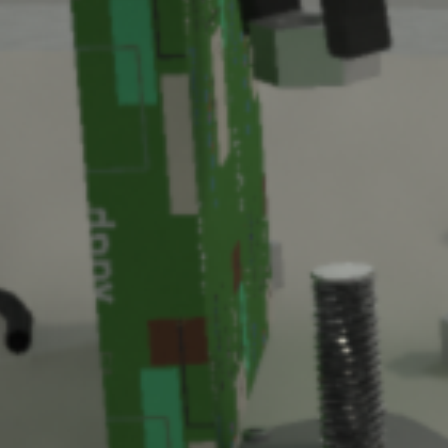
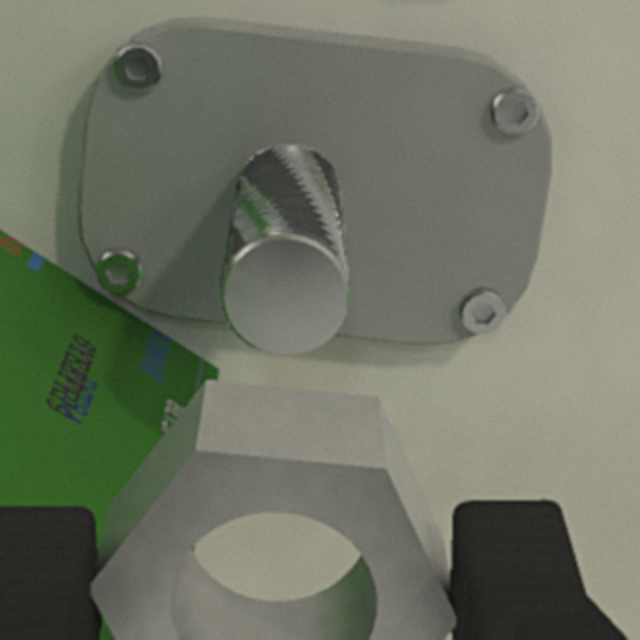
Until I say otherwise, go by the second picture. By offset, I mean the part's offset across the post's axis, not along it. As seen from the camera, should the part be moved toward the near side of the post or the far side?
near

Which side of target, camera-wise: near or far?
Far.
